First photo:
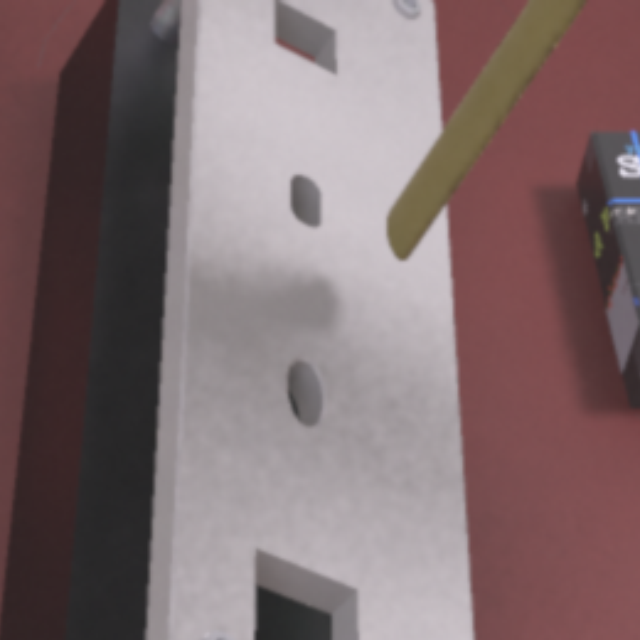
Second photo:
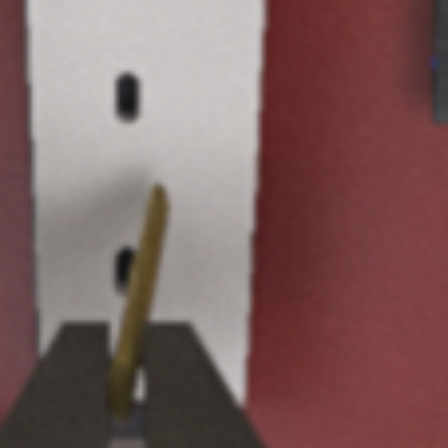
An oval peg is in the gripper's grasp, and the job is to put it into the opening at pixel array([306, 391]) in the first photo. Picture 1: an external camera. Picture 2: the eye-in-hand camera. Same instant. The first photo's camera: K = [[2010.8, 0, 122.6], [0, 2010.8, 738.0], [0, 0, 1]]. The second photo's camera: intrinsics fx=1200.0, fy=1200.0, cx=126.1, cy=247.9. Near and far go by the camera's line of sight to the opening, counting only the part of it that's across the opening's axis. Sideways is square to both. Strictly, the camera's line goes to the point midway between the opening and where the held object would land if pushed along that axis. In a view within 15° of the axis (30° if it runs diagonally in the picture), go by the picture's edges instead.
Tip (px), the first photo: (398, 235)
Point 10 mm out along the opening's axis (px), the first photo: (356, 336)
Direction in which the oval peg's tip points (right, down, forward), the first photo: [-0.38, 0.52, 0.77]
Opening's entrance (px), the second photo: (127, 273)
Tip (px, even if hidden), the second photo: (158, 208)
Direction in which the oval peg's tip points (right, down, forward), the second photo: [0.10, -0.42, 0.90]
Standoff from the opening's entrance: 11.7 mm
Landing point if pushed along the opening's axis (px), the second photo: (156, 181)
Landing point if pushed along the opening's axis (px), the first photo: (341, 300)
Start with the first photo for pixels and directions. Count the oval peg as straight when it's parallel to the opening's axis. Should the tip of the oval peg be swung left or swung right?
It should be swung left.
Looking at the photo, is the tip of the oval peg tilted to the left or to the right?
To the right.
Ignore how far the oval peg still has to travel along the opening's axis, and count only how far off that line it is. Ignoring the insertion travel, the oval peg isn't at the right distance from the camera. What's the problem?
It's too far from the camera.
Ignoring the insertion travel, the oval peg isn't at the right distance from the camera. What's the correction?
Bring it closer to the camera.
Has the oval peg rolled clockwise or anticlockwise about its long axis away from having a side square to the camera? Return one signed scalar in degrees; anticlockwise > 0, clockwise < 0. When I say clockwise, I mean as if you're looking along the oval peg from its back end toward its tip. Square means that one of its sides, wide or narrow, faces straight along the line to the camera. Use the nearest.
24
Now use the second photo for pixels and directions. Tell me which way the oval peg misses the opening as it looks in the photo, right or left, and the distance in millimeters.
Right, 5.9 millimeters
